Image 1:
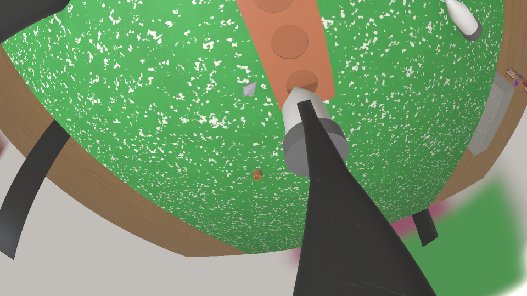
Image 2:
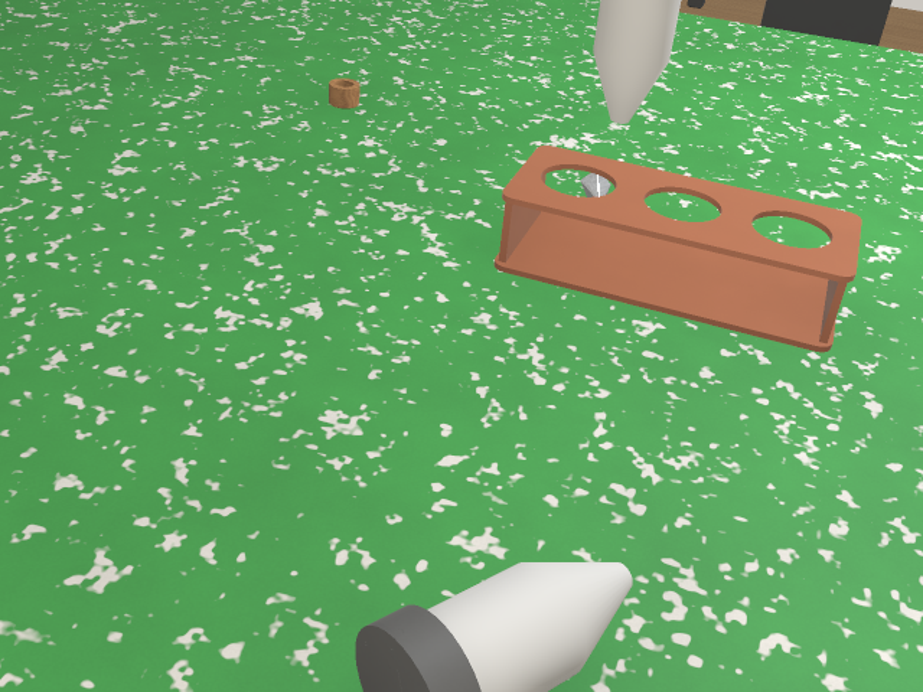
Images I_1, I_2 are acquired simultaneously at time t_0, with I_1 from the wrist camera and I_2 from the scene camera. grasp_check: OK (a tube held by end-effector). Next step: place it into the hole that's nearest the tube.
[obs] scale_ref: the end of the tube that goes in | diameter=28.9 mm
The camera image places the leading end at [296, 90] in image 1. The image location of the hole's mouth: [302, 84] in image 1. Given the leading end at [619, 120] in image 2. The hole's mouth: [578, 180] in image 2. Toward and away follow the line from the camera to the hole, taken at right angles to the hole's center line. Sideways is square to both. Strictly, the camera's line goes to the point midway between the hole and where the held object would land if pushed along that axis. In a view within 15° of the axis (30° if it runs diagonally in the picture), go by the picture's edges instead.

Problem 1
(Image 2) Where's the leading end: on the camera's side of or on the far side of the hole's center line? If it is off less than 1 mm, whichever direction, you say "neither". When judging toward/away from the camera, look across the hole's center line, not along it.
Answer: Far side
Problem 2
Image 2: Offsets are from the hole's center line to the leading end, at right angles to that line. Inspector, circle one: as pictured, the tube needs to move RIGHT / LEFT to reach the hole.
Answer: Left
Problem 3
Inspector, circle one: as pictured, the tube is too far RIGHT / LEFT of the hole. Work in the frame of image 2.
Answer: Right
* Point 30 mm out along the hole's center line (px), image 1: [309, 102]
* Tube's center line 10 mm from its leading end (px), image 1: [299, 97]
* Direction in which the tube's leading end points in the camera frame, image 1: [-0.03, -0.73, 0.68]
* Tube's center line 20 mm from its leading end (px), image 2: [628, 70]
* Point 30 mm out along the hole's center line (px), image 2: [589, 109]
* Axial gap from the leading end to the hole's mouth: 25.4 mm
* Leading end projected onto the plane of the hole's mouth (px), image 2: [609, 179]
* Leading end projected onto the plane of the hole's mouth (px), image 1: [291, 76]
